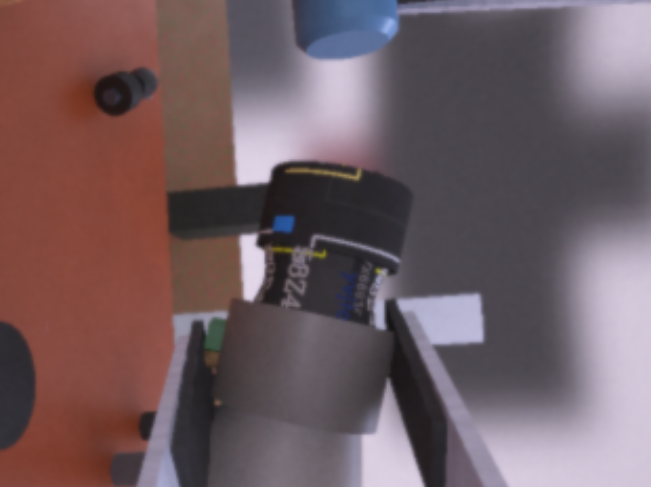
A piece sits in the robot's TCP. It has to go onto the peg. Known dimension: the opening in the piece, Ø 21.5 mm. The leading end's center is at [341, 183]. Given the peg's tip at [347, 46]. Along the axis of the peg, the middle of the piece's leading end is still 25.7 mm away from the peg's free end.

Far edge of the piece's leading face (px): [341, 199]
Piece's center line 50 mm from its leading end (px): [291, 416]
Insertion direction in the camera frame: [-0.10, -0.99, -0.07]
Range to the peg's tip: 13.3 cm
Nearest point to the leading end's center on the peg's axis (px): [358, 178]
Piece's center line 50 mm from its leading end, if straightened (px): [362, 416]
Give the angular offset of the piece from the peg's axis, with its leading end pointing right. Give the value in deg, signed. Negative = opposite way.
17
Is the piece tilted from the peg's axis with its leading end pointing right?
Yes
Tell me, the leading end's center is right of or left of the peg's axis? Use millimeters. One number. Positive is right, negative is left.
-3.5
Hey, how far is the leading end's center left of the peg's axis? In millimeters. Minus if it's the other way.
3.5
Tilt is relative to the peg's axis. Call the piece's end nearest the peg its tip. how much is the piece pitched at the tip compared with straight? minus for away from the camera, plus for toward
-8°
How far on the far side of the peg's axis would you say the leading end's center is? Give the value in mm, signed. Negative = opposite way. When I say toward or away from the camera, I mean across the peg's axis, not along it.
6.3
